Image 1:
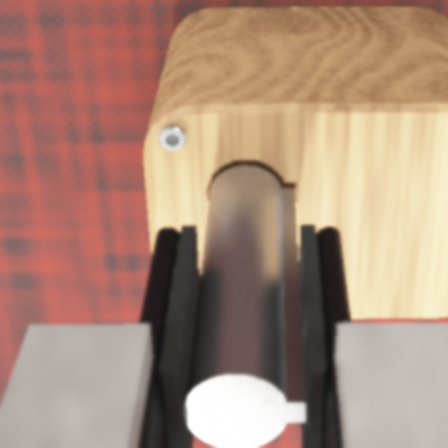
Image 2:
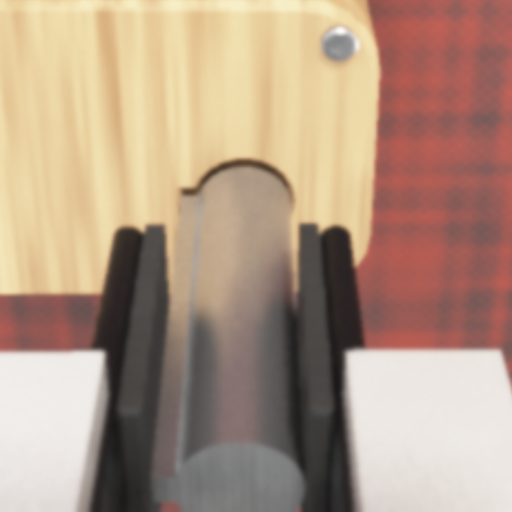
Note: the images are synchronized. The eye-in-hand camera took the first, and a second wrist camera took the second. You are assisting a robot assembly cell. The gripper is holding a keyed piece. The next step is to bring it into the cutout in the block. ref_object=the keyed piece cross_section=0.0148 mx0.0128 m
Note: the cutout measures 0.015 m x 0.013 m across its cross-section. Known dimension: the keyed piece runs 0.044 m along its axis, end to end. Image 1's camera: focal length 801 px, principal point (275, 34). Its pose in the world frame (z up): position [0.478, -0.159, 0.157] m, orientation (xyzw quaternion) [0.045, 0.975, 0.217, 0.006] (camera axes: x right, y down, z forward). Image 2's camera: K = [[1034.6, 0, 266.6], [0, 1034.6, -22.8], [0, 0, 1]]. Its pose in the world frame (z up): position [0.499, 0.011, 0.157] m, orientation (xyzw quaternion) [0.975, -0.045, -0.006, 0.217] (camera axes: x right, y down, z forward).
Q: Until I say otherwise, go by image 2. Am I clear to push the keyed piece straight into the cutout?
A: Yes. It's lined up and straight, so slide it straight in.
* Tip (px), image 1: (246, 196)
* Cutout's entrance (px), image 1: (246, 192)
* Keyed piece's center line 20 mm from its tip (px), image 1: (242, 277)
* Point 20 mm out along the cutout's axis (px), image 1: (243, 272)
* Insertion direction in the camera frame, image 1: [-0.01, -0.42, 0.91]
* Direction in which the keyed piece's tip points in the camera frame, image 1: [-0.01, -0.42, 0.91]
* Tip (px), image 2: (244, 206)
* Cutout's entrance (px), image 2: (244, 200)
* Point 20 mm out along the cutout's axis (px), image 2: (241, 305)
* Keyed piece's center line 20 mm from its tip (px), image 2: (242, 311)
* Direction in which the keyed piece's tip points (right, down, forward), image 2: [-0.01, -0.42, 0.91]
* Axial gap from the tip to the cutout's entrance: 1.1 mm
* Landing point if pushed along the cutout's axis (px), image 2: (244, 201)
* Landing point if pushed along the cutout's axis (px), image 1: (246, 192)
